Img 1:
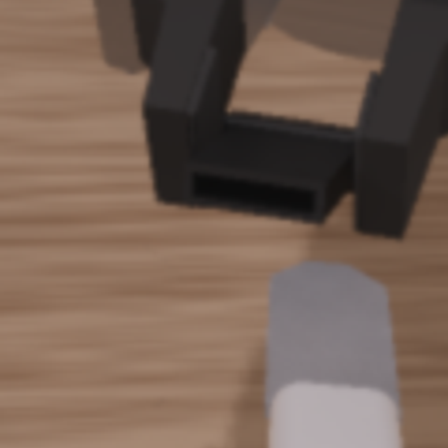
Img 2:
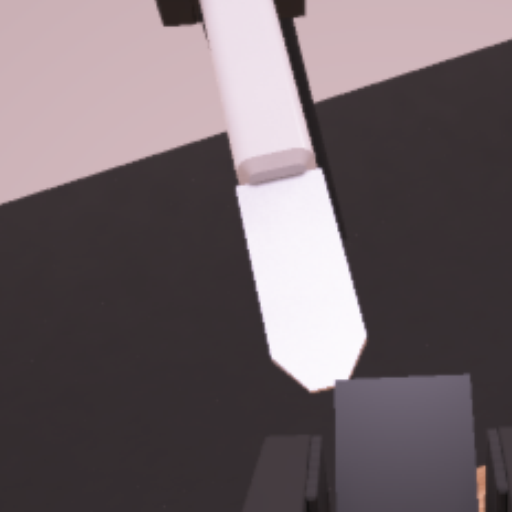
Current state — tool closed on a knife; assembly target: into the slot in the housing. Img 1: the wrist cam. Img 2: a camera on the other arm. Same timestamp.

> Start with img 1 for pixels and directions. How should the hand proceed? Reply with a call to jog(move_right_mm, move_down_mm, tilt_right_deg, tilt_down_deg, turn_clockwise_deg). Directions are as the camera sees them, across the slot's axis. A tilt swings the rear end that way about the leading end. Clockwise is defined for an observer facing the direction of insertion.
jog(-11.3, -9.0, -11, -8, -1)
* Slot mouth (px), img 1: (253, 193)
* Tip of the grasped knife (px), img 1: (327, 265)
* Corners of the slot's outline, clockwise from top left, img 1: (193, 171), (316, 190), (314, 215), (191, 196)
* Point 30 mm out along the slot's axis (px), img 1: (203, 241)
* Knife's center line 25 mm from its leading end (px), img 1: (330, 338)
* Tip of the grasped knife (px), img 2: (328, 387)
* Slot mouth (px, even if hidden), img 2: (402, 385)
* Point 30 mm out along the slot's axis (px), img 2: (396, 222)
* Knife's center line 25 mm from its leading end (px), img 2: (301, 271)
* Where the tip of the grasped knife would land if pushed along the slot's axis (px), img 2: (329, 408)
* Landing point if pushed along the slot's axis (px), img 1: (331, 259)
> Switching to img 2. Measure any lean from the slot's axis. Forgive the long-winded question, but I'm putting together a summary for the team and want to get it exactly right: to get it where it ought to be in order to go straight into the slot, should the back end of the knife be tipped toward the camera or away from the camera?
Toward
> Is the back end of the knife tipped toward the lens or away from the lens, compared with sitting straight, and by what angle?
Away from the lens, 8°
